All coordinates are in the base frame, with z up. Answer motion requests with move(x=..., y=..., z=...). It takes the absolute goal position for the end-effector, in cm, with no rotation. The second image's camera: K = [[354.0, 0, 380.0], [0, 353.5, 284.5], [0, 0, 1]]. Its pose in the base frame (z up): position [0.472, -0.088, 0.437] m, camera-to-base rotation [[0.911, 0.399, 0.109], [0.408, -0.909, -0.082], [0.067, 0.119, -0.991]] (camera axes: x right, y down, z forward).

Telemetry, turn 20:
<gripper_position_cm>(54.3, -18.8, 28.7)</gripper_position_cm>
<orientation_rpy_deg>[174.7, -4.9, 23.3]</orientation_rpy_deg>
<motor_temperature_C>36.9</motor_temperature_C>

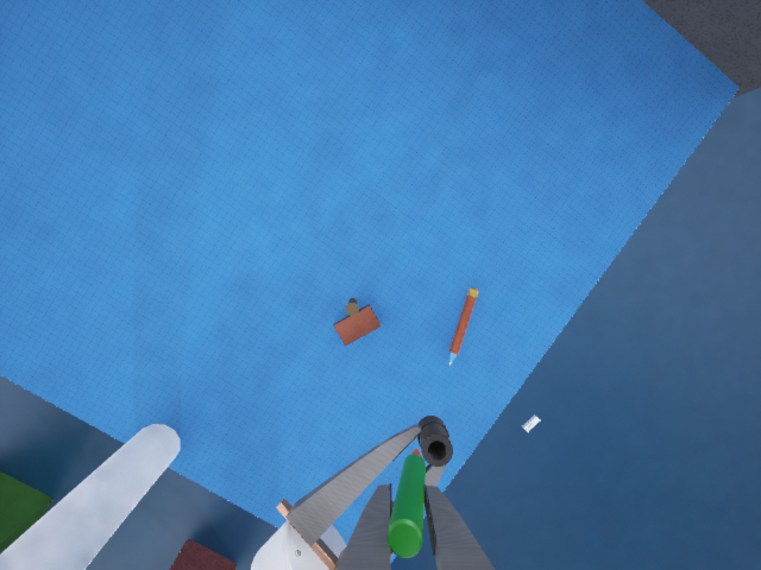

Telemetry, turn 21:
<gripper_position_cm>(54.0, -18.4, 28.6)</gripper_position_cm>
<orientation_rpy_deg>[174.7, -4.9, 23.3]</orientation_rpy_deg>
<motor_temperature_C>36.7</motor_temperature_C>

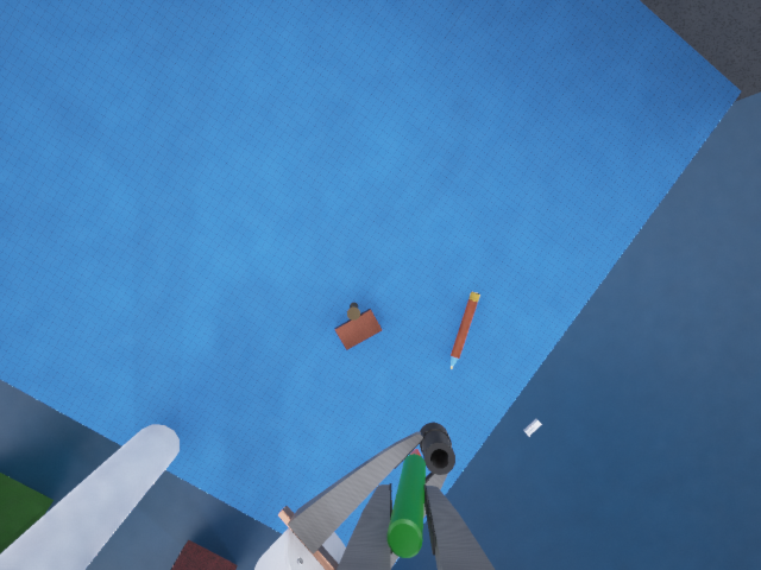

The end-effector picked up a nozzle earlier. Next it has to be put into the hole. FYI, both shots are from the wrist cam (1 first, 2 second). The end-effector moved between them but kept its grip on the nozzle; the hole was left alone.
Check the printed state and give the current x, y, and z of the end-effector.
(54.0, -18.4, 28.6)
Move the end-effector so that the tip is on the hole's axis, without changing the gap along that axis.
move(x=56.0, y=-18.8, z=29.1)
